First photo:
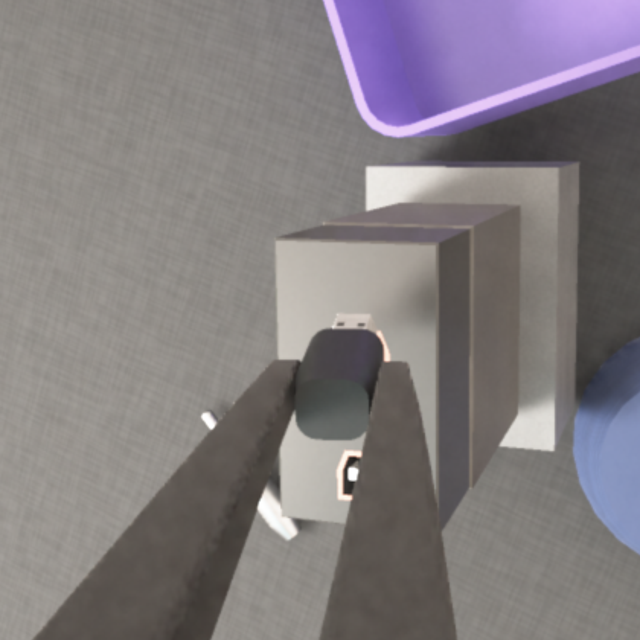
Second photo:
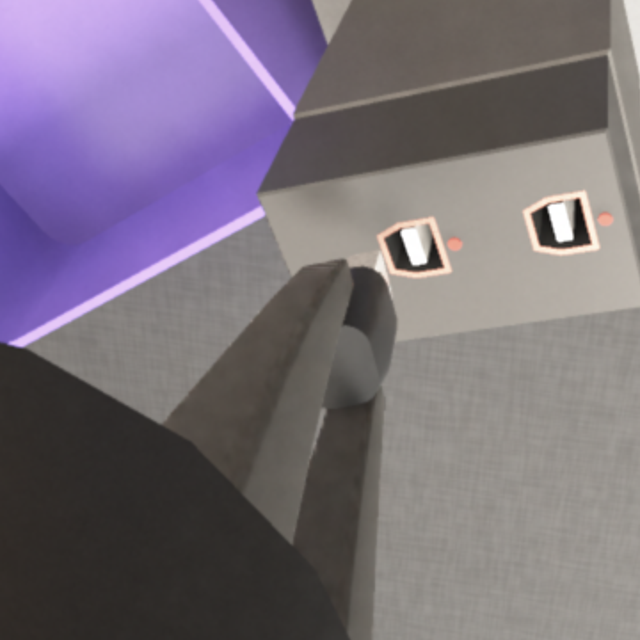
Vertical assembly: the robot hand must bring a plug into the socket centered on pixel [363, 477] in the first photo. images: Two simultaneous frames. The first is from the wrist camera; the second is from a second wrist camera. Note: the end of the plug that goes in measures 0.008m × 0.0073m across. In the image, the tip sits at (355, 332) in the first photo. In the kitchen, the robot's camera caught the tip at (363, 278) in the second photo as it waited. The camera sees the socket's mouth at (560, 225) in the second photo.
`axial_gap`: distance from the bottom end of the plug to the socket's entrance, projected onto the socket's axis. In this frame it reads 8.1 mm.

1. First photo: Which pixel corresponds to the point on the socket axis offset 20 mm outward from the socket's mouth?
(324, 517)

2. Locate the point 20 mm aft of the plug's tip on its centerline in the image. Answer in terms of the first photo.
(341, 378)

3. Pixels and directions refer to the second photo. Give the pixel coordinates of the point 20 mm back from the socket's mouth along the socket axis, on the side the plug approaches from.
(554, 305)

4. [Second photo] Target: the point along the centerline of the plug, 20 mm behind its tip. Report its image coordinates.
(347, 331)

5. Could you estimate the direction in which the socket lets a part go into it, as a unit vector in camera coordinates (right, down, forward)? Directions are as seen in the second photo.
[0.15, -0.52, 0.84]

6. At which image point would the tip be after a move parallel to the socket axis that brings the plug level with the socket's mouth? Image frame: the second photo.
(373, 248)

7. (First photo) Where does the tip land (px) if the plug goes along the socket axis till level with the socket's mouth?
(369, 323)

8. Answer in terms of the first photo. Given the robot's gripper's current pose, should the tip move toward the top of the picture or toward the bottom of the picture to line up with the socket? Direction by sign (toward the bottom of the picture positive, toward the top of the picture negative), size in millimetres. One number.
30

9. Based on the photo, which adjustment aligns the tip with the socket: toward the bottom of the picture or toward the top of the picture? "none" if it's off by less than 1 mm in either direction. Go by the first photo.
down

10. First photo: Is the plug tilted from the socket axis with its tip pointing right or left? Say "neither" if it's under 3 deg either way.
left

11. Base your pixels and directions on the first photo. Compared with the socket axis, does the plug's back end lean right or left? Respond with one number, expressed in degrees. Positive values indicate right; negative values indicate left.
13

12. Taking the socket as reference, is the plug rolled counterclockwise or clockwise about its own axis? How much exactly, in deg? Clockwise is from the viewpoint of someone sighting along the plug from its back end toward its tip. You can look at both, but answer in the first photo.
clockwise, 1 deg

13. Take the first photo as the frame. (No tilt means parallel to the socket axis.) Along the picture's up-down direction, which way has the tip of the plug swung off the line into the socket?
Upward
